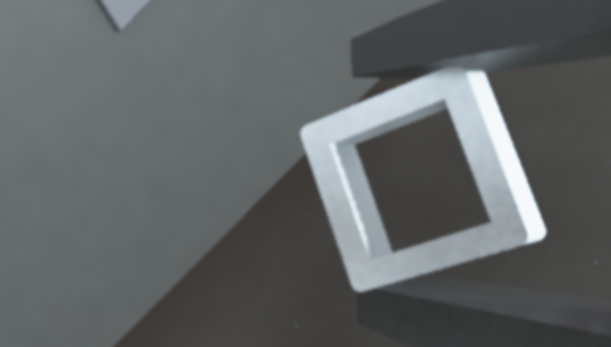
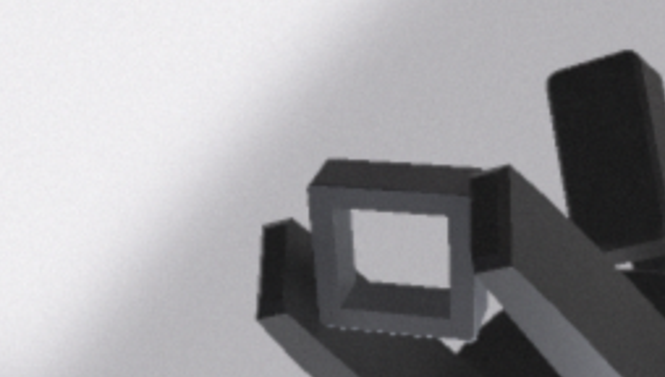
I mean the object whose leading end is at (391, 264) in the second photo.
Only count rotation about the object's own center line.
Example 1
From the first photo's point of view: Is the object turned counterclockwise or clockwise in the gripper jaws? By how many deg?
19° counterclockwise

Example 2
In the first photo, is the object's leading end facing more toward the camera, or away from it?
Away

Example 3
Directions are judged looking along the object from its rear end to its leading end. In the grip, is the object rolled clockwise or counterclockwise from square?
Counterclockwise

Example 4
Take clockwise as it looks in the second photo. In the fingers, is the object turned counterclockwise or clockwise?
Clockwise

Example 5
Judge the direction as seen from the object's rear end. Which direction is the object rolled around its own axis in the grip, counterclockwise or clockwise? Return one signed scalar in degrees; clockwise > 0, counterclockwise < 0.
-19
